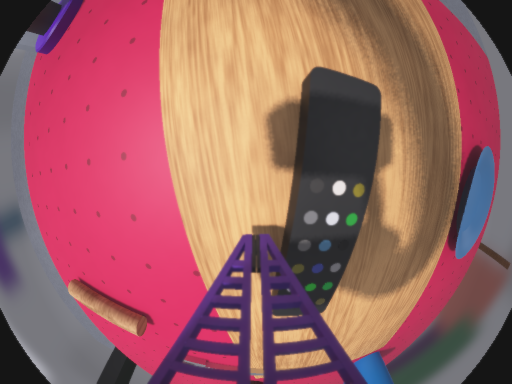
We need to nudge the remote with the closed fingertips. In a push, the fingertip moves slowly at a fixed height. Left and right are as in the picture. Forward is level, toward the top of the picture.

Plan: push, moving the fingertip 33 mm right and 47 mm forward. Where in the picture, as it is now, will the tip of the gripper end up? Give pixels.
(325, 146)

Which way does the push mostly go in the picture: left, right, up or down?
up

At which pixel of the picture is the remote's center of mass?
(325, 219)

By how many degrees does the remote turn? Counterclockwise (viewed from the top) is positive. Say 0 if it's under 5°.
-13
